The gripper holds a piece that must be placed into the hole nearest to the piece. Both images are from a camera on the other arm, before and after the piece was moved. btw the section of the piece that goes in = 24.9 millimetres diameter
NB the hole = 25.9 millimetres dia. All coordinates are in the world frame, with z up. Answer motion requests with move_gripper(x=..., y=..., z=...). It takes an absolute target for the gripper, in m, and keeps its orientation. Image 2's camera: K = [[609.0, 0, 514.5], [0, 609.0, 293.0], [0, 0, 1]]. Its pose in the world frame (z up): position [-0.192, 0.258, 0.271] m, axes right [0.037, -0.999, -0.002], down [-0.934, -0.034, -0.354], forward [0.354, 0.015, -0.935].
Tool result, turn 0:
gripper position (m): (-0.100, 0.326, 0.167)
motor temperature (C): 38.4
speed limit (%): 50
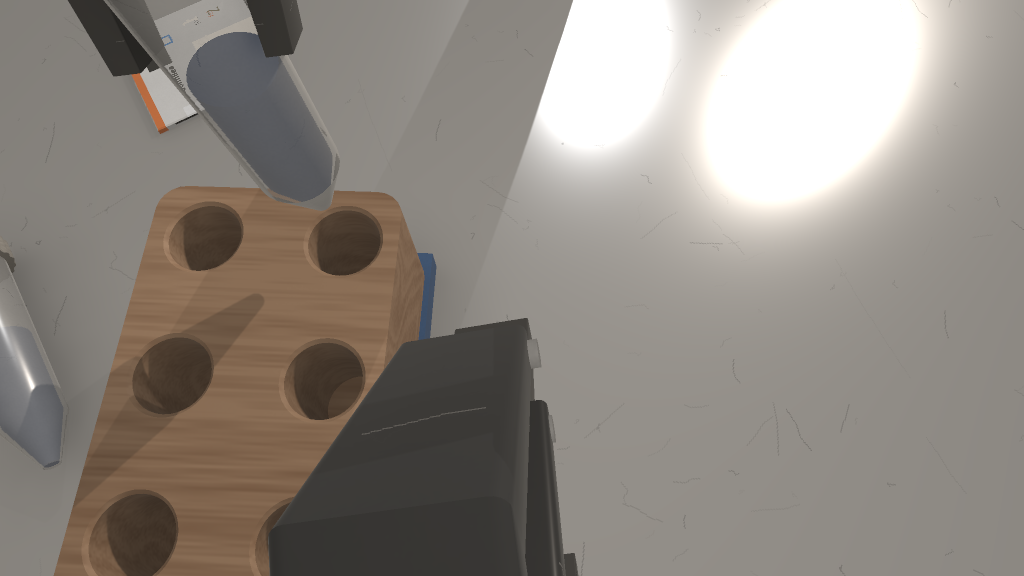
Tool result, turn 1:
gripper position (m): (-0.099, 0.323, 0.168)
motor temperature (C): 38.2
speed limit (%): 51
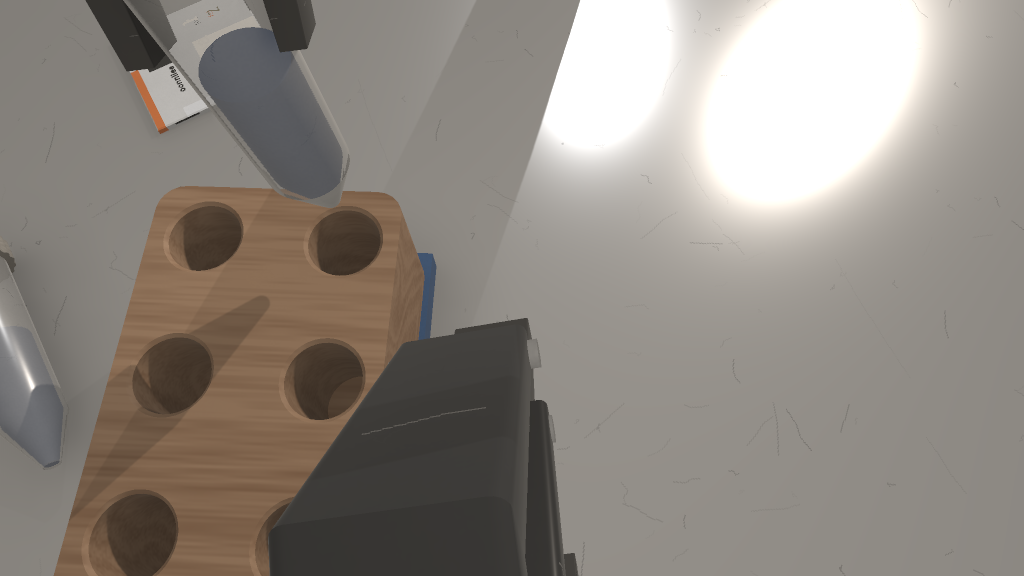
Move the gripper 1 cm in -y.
move_gripper(x=-0.099, y=0.313, z=0.168)

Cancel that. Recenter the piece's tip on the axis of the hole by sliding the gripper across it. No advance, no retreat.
move_gripper(x=-0.103, y=0.324, z=0.168)
